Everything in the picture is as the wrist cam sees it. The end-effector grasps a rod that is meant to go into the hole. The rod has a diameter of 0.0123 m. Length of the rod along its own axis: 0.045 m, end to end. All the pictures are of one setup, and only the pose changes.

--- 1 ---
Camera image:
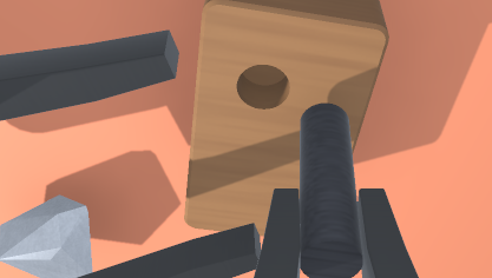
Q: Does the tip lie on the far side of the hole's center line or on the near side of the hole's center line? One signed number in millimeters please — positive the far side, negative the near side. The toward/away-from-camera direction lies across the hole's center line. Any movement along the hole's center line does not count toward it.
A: 7
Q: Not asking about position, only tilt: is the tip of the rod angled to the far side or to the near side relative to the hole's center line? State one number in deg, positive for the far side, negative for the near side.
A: 0.2
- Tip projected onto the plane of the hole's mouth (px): (323, 109)

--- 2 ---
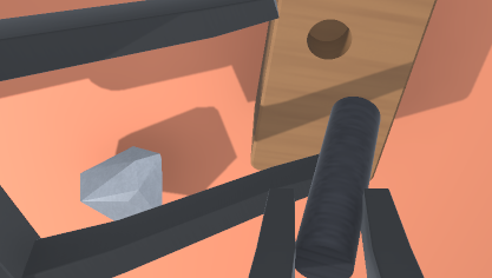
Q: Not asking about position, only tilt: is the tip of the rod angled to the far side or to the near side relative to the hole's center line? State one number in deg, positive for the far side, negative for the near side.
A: -2.9
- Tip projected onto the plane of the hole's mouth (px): (344, 39)

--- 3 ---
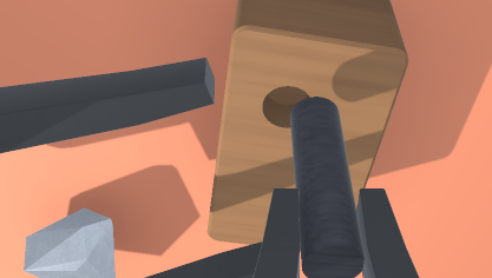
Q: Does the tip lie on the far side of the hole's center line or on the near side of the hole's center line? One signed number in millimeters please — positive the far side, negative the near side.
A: -3
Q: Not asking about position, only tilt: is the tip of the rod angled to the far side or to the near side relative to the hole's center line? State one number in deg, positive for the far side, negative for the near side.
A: -4.6
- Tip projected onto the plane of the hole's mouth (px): (313, 97)

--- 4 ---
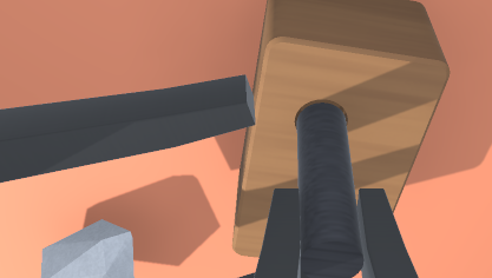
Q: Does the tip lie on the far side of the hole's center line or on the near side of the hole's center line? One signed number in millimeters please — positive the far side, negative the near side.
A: 0
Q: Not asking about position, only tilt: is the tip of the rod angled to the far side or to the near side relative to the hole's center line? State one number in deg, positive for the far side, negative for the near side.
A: 0.0
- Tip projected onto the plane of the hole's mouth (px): (321, 121)

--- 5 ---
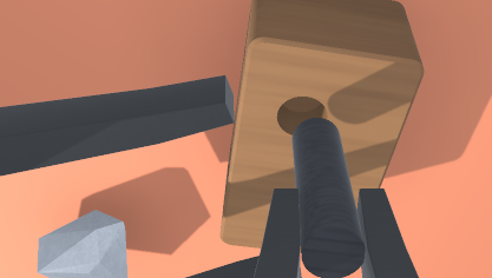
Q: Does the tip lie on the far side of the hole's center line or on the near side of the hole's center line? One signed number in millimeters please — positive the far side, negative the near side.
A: 1
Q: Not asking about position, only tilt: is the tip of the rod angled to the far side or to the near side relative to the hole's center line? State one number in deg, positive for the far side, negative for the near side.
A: 10.0
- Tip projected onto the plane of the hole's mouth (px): (315, 121)

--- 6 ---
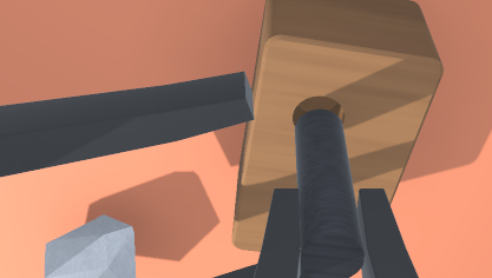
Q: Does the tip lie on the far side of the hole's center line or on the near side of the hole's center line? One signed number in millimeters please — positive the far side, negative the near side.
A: 1
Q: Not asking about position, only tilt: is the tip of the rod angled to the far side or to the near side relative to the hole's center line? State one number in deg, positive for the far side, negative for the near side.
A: 3.9
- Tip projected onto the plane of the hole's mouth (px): (318, 119)

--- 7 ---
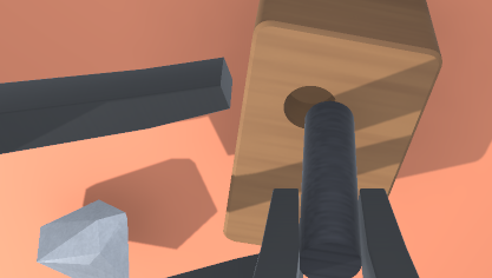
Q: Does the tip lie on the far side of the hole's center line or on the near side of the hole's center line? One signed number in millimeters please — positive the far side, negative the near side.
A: 3
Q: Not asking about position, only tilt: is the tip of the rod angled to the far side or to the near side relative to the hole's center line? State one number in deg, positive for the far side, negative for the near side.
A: 0.0
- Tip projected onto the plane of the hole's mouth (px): (329, 119)

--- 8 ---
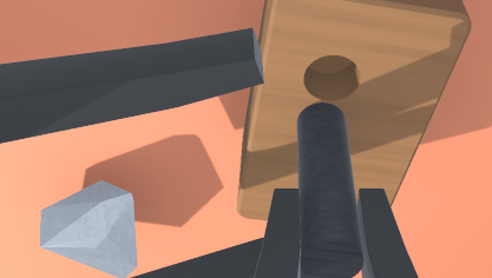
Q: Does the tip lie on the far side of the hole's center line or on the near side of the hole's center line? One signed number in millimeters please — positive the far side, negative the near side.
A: 13
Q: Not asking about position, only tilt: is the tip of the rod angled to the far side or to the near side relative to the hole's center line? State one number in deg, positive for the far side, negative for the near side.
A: 4.2
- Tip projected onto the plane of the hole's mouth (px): (321, 121)
